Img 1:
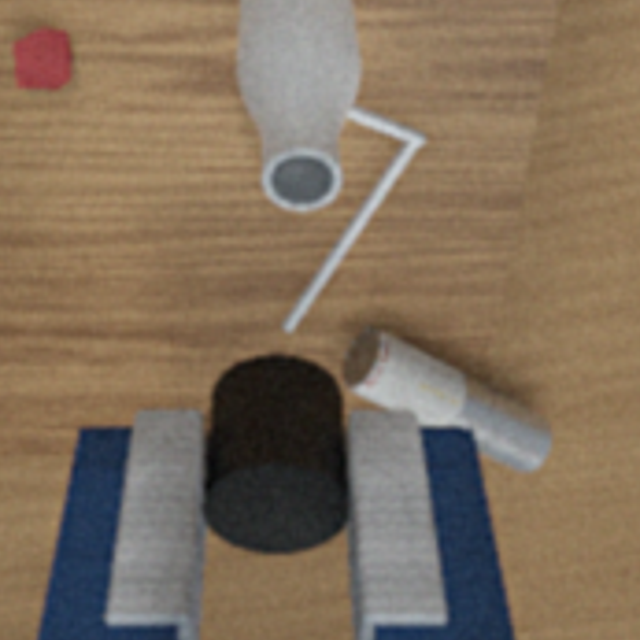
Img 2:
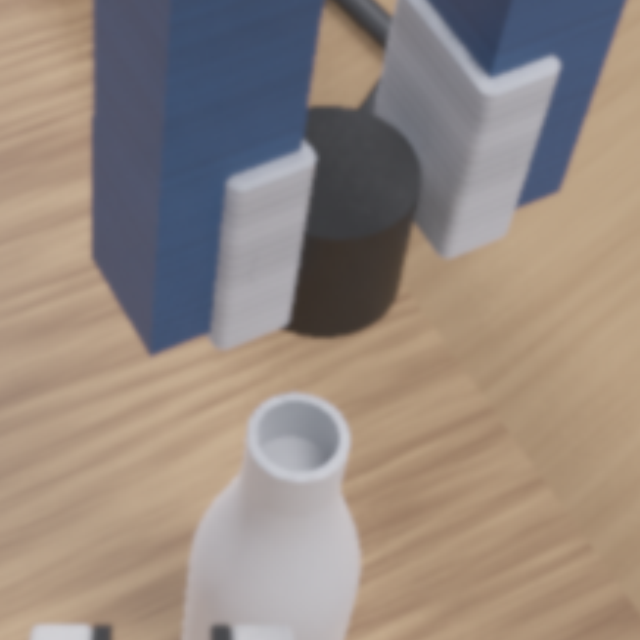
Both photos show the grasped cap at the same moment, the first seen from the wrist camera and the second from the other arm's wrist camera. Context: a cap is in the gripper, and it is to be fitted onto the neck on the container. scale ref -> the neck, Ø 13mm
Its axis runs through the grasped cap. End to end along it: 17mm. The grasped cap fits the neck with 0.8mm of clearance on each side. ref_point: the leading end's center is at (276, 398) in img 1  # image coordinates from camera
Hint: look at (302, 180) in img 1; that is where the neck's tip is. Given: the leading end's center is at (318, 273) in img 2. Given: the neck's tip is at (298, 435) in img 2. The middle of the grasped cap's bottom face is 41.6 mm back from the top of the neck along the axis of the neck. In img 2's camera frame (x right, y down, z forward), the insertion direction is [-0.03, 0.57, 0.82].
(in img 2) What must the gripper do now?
Move the cap 1.0 mm right and 5.4 mm farther from the camera. Then slide it straight on.

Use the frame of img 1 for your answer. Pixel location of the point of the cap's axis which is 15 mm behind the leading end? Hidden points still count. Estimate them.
(276, 498)

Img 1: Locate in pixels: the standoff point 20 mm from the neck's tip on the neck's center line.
(305, 264)

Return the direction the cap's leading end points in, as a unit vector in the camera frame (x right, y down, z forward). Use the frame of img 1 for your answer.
[0.01, -0.56, 0.83]

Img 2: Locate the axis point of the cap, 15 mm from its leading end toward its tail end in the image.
(331, 182)

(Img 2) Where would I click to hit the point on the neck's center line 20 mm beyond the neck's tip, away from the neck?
(314, 347)

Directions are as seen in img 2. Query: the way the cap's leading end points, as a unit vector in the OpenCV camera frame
[-0.02, 0.59, 0.81]

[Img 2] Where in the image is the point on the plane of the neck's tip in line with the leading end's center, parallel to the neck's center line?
(283, 470)

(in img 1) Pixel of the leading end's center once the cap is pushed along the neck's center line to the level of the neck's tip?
(277, 197)
